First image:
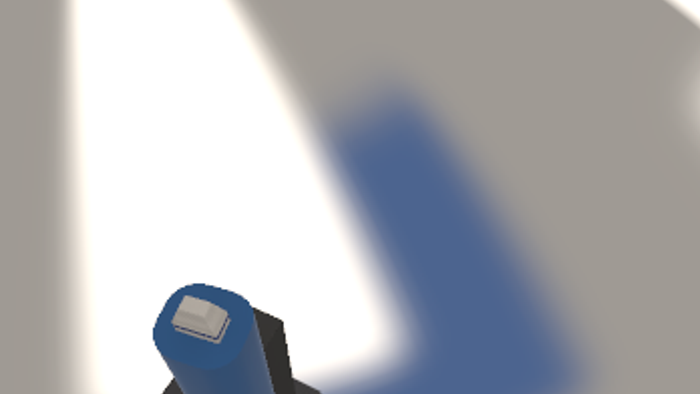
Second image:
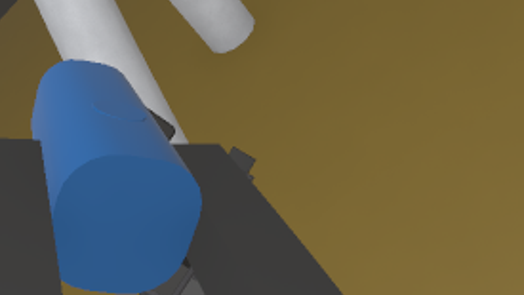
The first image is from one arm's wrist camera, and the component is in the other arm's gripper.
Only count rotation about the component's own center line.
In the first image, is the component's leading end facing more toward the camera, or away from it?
toward
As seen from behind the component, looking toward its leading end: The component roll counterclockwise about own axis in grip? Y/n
no
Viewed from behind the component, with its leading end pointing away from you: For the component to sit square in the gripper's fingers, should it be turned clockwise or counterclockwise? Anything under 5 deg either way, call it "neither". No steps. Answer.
counterclockwise
